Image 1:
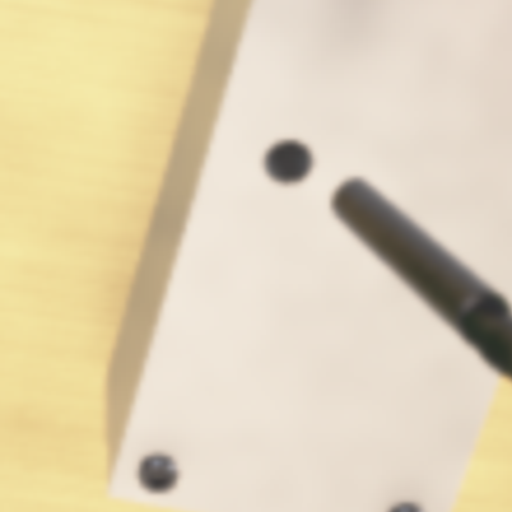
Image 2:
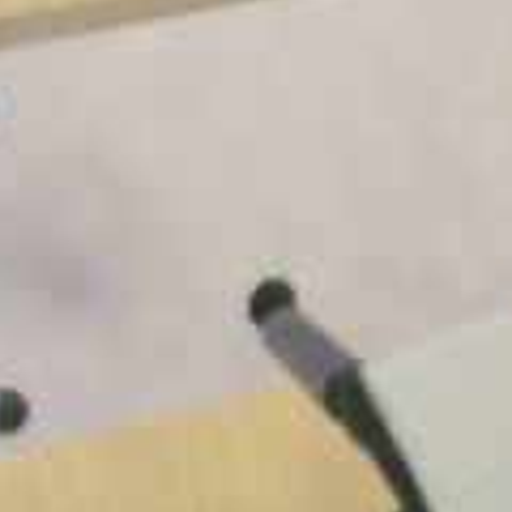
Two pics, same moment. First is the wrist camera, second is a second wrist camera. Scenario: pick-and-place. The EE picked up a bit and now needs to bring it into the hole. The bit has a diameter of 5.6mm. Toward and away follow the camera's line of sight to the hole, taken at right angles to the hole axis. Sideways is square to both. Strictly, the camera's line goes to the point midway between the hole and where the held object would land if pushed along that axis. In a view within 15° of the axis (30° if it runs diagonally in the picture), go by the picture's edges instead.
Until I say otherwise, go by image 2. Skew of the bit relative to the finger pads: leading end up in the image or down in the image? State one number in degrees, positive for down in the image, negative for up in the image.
+12
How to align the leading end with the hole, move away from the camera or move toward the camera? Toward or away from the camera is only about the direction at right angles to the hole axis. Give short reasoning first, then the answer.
Image 2: leading end at (286, 333), hole at (272, 304)
Image 1: leading end at (352, 200), hole at (288, 162)
Let g be the gap along the axis, d the offset away from image 2's camera, and s the offset downward in image 2
s ≈ 2.2 mm
In image 2 it looks 2.6 mm out along the axis: 0.51 g + 0.86 d - 0.01 s = 2.6
In image 1 it looks 6.1 mm across the axis (right is positive): -0.89 d - 0.46 s = 6.1
Solving: g = 18.6 mm, d = -8.0 mm
Final answer: away
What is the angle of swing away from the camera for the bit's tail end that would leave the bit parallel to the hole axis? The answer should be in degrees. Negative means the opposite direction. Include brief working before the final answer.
Leading end at (286, 333)
20 mm back along its center line: (322, 367)
If it were straight, that would be at (384, 379)
The difference has a component of 54.7 px toward the camera
At about 8.72 px/mm, that's 54.7 / 8.72 = 6.3 mm
Its tail end leans asin(6.3 / 20) = 18° that way, so its leading end points away from the camera
Final answer: +18
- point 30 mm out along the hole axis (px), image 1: (322, 317)
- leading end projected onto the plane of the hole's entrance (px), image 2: (207, 295)
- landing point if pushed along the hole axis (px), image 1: (329, 113)
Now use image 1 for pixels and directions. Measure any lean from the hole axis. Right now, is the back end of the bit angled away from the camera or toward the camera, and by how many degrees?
Toward the camera, 12 degrees
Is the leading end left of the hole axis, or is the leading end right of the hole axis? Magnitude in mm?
right, 6.3 mm
